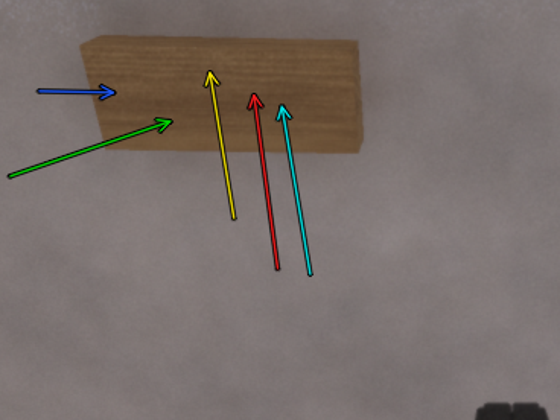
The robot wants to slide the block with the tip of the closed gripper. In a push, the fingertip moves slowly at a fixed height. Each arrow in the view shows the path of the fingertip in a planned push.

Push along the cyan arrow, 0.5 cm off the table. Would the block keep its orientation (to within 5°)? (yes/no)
no
